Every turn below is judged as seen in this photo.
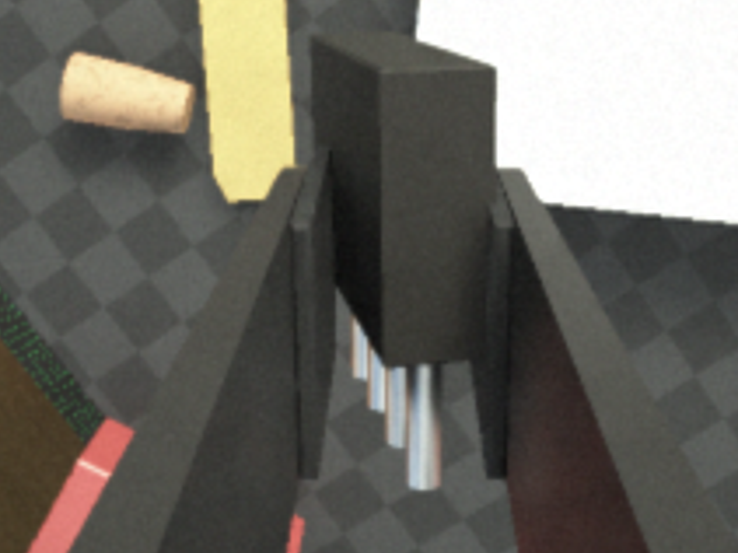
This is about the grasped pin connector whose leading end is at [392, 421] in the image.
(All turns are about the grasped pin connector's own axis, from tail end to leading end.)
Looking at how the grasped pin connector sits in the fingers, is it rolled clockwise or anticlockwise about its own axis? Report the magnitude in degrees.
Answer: anticlockwise, 14°

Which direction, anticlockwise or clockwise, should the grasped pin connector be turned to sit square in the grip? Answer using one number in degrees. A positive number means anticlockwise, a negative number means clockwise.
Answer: -14
